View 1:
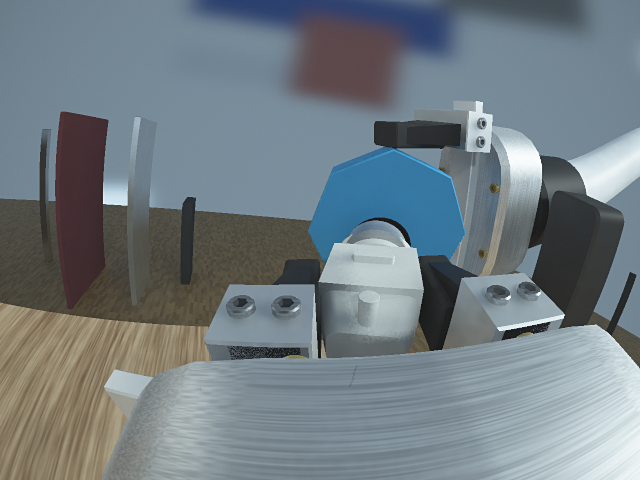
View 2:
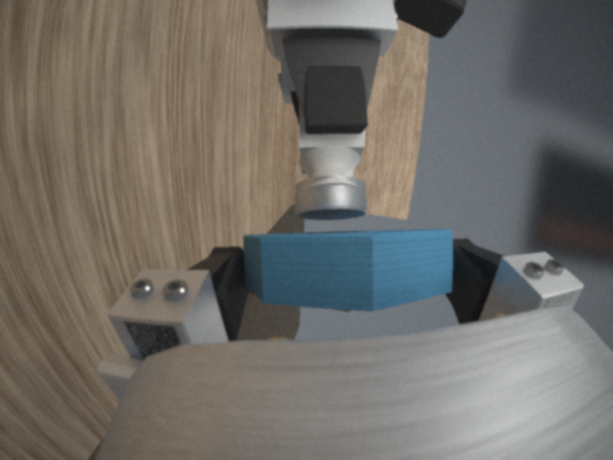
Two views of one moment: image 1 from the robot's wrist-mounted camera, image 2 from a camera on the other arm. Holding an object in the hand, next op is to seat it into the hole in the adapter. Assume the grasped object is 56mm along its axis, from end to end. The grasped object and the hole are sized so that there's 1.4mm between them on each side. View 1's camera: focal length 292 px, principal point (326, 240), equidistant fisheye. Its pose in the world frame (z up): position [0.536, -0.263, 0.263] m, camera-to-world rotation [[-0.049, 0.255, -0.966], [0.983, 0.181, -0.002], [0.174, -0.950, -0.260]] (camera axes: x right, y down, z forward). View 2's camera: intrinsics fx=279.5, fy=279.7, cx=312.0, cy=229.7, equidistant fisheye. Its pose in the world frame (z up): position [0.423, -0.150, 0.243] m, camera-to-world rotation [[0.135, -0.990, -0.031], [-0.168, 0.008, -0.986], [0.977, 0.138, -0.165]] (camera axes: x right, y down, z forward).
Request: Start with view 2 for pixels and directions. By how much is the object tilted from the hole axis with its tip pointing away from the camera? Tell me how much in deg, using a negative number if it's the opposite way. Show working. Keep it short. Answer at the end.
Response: If it were straight, the object would be seen about 93° from end-on
It's seen about 100° from end-on
Its back end leans 100 - 93 = 7° further from the camera, so its tip points nearer to the camera
Answer: -7
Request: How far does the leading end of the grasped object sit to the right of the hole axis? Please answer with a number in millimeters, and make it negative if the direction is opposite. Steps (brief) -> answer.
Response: Tip at (331, 215), hole at (325, 232)
Gap along the axis ≈ 5.6 mm
Pushed straight in, it lands at (332, 231)
Its miss has a component of 7.1 px to the right
Scale that way ≈ 3.01 px/mm
Offset = 7.1 / 3.01 = 2.4 mm
Answer: 2.4
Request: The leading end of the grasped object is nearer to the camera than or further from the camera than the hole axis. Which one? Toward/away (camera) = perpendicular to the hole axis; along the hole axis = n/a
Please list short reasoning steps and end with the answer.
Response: View 2: tip at (331, 215), hole at (325, 232)
View 1: tip at (376, 248), hole at (378, 248)
Let g be the gap along the axis, d the offset away from view 2's camera, and s the offset to the right in view 2
s ≈ 2.4 mm
In view 2 it looks 5.7 mm out along the axis: 1.0 g + 0.01 d = 5.7
In view 1 it looks -1.2 mm across the axis (right is positive): -0.95 d + 0.3 s = -1.2
Solving: g = 5.7 mm, d = 2.0 mm
Answer: Further
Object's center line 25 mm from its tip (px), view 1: (372, 282)
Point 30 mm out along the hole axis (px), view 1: (386, 288)
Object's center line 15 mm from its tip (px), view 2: (330, 172)
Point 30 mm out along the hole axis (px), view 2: (322, 143)
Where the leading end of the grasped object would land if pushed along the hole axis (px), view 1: (375, 242)
